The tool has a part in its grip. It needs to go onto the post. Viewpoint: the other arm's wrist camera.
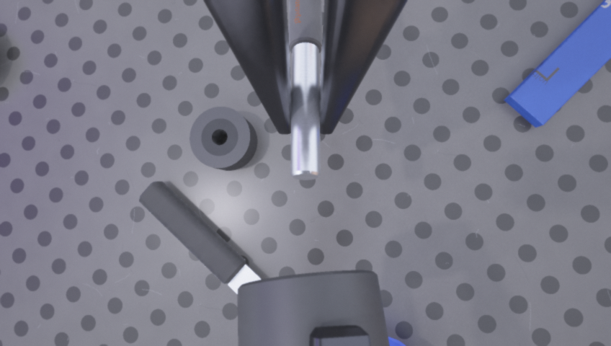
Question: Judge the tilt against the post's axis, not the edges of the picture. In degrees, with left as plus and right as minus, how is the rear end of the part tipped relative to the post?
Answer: -5.5°

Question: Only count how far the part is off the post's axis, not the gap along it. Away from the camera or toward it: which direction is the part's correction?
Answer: Away from the camera.

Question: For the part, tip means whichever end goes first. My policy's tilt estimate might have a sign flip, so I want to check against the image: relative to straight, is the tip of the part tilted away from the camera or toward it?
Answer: The tip is tilted away from the camera.

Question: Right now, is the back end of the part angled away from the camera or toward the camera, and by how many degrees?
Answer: Toward the camera, 7.1 degrees
